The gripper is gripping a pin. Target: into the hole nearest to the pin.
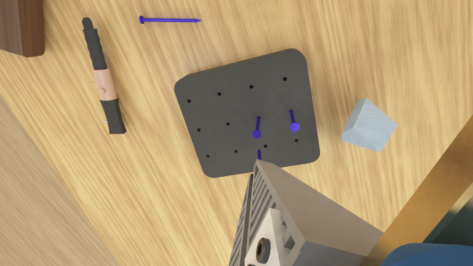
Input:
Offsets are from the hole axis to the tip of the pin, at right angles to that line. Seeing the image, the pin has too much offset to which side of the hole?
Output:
The left
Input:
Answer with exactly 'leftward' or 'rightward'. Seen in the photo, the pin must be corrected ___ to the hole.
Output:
rightward
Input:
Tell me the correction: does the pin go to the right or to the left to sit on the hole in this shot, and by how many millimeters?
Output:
To the right, 3.8 millimeters
